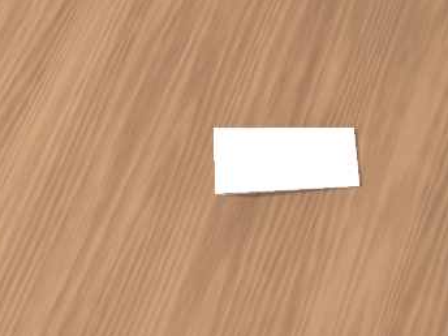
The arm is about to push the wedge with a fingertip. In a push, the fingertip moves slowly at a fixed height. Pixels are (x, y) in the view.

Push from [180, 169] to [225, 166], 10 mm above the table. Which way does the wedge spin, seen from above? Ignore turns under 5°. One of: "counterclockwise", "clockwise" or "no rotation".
no rotation
